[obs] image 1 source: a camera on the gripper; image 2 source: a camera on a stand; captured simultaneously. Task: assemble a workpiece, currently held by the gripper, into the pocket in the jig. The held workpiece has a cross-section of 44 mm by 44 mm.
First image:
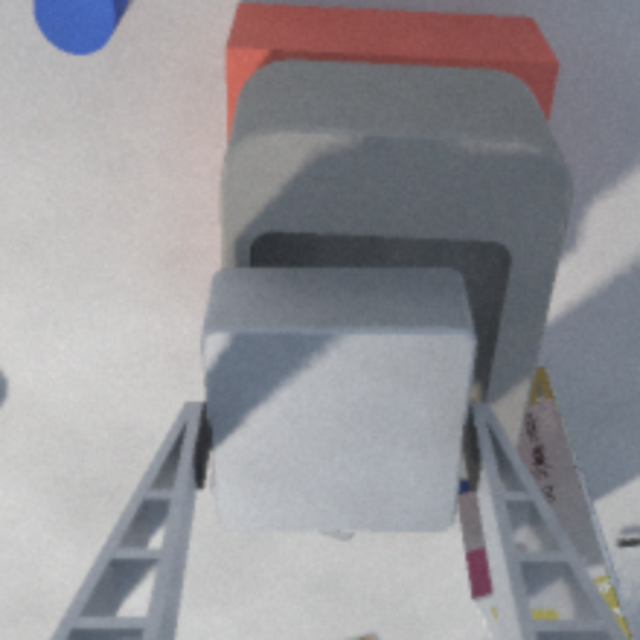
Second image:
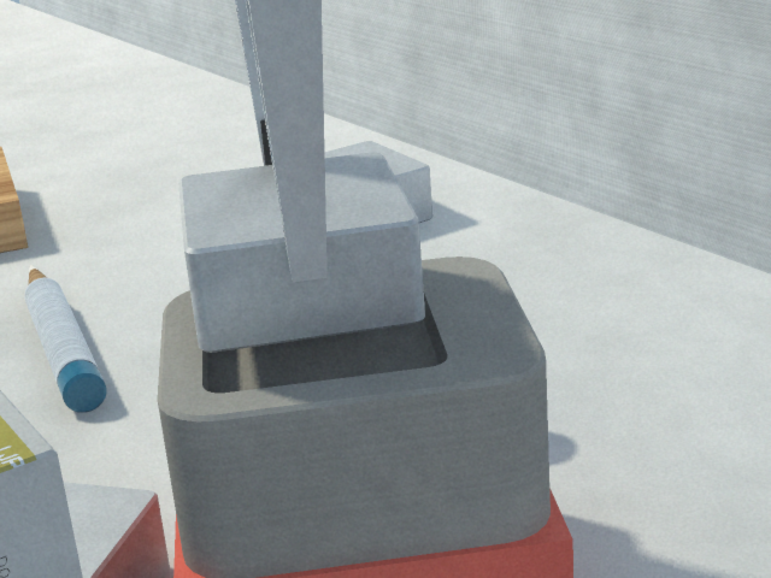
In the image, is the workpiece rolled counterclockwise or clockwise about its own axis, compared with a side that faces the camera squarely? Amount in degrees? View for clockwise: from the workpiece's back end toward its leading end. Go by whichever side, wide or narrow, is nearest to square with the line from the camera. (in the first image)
Clockwise, 1°
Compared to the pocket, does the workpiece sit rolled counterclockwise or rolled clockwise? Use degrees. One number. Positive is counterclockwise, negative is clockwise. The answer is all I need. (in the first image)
2
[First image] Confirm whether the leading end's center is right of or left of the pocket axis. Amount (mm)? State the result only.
Left, 7 mm
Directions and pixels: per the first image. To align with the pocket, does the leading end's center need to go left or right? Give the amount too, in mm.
Right, 7 mm
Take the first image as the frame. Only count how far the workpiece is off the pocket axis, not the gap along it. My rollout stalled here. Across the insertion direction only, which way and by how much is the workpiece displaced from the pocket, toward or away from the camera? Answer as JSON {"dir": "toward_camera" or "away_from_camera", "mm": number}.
{"dir": "away_from_camera", "mm": 2}
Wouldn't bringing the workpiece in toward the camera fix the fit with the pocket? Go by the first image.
Yes
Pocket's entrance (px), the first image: [372, 349]
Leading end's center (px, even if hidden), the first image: [336, 371]
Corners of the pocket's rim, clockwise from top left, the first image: [249, 230], [515, 242], [476, 449], [250, 440]
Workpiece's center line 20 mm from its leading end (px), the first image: [336, 436]
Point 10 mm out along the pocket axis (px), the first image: [374, 378]
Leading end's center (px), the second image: [302, 293]
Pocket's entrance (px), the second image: [318, 326]
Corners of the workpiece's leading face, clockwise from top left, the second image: [194, 268], [386, 242], [423, 322], [203, 353]
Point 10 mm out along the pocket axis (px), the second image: [313, 281]
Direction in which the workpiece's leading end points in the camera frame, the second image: [0.07, 0.91, 0.41]
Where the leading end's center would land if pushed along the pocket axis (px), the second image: [304, 314]
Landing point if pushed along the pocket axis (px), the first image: [336, 357]
